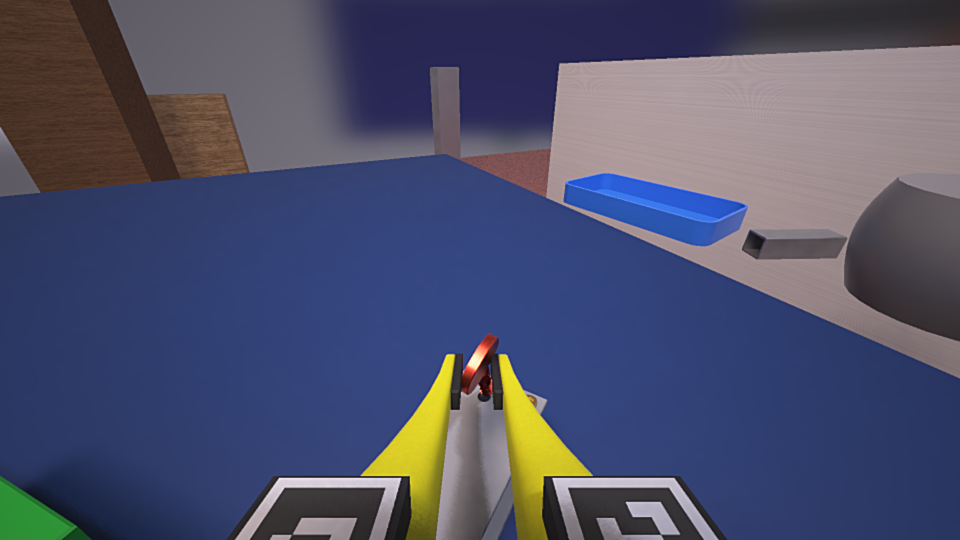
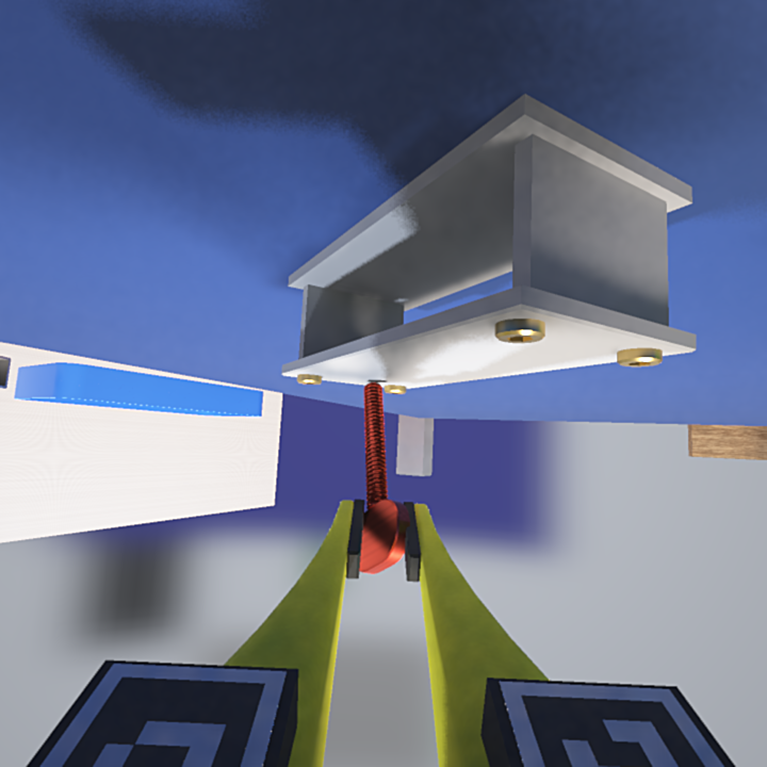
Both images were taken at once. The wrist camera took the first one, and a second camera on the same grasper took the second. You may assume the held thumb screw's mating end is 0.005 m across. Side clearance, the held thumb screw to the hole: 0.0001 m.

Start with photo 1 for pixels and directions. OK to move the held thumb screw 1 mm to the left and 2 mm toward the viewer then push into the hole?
Not yet. Tilt the held thumb screw's tail end 3° to the right and 31° away from the viewer, pivoting on its tip. Then make that move, and push it straight in.
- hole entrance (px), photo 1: [484, 396]
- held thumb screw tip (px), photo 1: [486, 390]
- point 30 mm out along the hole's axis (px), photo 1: [484, 336]
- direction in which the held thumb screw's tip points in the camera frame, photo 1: [0.08, 0.49, 0.87]
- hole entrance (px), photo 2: [377, 381]
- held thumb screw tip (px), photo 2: [373, 387]
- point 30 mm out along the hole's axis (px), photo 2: [371, 499]
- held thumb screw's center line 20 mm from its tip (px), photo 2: [375, 454]
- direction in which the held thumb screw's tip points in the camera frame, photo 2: [-0.04, -0.79, 0.62]
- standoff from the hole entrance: 2 mm
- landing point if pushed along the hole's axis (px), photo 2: [373, 381]
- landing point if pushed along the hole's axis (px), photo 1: [486, 393]
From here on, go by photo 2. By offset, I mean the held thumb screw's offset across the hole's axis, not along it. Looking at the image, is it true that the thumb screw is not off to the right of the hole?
Yes
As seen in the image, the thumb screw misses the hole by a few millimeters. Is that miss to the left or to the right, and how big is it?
To the left, 1 mm
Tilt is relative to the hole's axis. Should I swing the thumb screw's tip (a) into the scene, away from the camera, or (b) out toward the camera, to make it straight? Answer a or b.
b
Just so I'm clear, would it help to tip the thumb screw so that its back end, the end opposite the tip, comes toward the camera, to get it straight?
No
